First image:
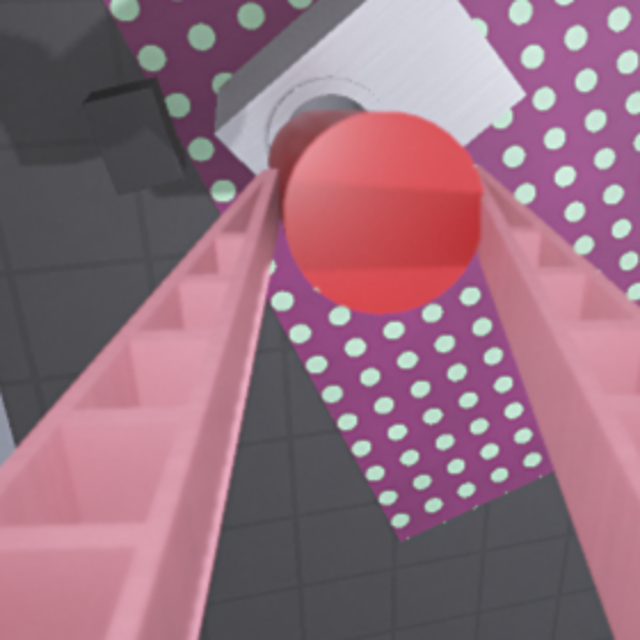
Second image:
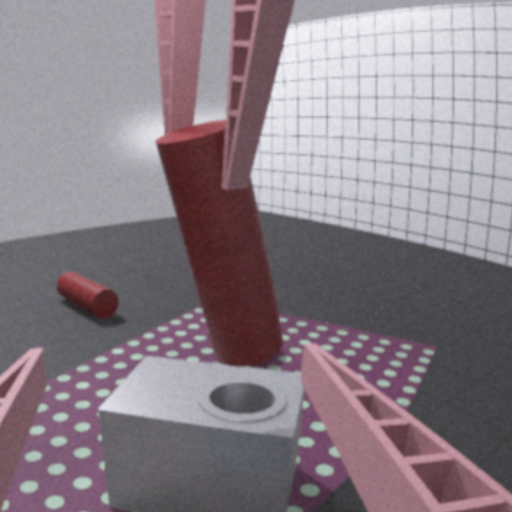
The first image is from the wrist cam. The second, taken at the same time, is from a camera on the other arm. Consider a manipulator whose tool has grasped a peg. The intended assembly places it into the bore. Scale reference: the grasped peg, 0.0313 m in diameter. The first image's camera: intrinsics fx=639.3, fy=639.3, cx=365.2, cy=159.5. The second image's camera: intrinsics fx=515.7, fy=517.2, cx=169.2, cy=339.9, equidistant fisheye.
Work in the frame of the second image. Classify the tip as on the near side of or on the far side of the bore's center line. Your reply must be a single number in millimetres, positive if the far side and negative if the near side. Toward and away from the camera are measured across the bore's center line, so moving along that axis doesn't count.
-7.5

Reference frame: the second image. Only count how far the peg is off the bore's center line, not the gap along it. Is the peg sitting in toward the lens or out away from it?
in

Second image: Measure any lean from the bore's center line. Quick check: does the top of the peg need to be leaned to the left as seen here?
No.

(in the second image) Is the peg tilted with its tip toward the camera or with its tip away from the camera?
It's tilted 11° with its tip away from the camera.

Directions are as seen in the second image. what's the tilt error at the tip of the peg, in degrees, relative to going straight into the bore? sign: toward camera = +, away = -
-11°
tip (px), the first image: x=320, y=162
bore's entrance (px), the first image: x=330, y=138
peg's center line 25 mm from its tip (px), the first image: x=331, y=169
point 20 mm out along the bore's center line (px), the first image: x=338, y=159
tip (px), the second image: x=248, y=345
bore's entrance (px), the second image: x=242, y=397
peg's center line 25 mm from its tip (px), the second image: x=237, y=295
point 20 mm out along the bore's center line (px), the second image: x=243, y=358
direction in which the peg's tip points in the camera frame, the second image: [0.26, 0.82, 0.51]
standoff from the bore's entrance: 30.0 mm
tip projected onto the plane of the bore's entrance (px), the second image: x=245, y=405
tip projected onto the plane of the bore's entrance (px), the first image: x=309, y=130
